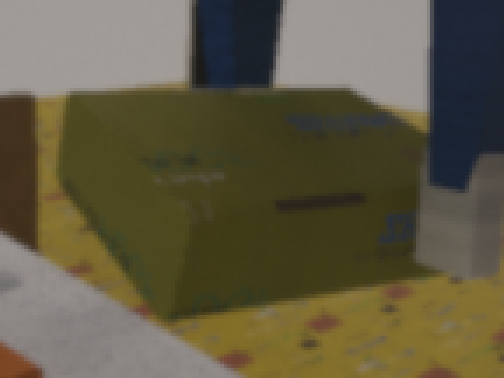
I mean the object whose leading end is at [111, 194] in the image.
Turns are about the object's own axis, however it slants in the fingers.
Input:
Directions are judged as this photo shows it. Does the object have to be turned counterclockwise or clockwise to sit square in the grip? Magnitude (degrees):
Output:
counterclockwise, 18°
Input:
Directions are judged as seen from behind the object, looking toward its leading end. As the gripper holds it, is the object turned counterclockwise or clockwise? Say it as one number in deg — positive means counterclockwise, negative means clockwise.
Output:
18
